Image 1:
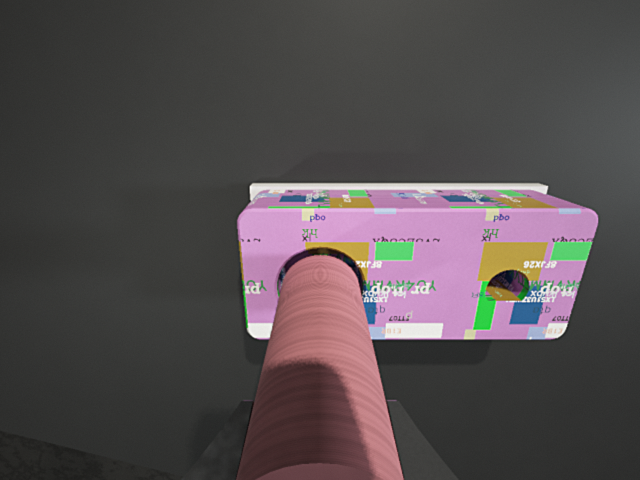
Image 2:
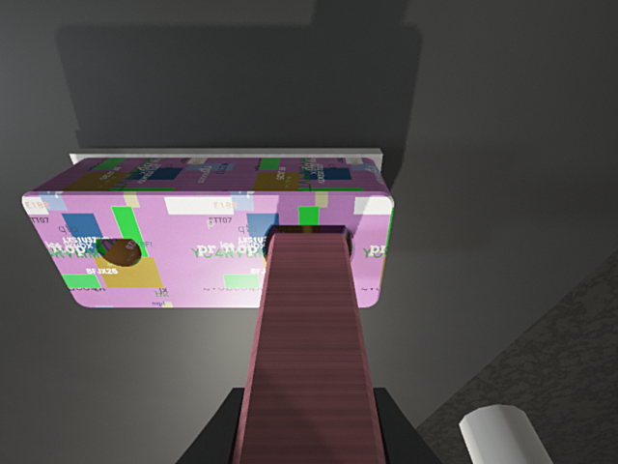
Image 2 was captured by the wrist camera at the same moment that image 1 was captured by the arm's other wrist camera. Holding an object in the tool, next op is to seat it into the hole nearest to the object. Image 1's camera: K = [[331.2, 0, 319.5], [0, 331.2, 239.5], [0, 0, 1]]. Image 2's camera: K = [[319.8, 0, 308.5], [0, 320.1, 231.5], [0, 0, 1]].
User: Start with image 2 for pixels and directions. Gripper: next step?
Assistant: It's lined up and straight, so slide it straight in.
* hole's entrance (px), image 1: (320, 289)
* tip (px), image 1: (320, 291)
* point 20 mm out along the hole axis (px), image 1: (320, 315)
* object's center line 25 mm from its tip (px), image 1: (320, 326)
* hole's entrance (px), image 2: (308, 249)
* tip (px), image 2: (308, 251)
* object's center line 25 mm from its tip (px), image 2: (308, 295)
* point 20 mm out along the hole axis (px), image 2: (308, 282)
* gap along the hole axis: 1.5 mm
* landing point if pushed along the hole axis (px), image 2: (308, 249)
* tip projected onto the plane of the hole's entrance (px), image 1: (320, 289)
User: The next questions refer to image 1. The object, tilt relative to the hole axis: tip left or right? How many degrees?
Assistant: 0.2° right
